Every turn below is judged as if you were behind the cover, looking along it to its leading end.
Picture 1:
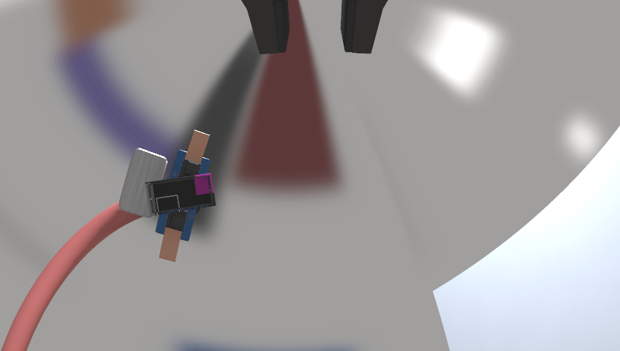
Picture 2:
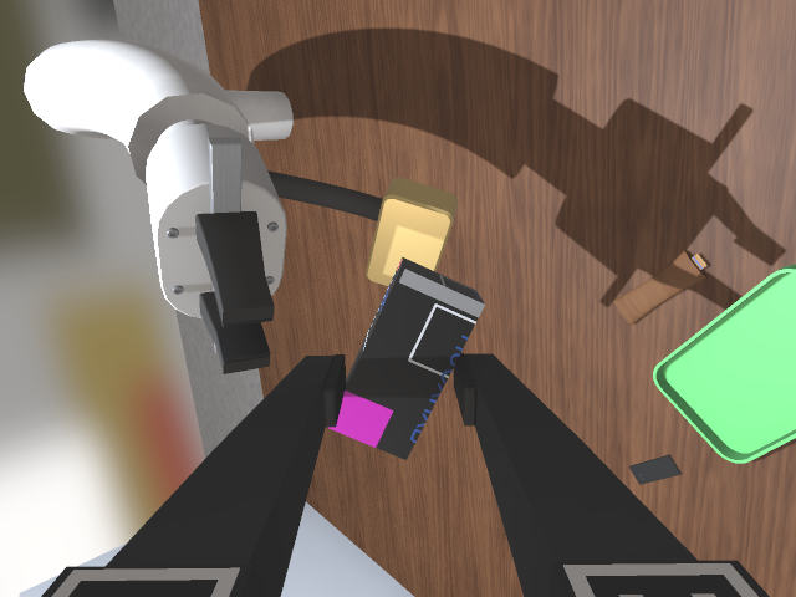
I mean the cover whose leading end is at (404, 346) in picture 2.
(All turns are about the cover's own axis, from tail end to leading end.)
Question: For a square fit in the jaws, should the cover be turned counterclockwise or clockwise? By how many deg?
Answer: 24.9° counterclockwise

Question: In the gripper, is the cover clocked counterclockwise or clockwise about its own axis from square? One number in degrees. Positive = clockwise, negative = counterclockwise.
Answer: 24.9

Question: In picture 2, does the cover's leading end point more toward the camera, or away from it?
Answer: away
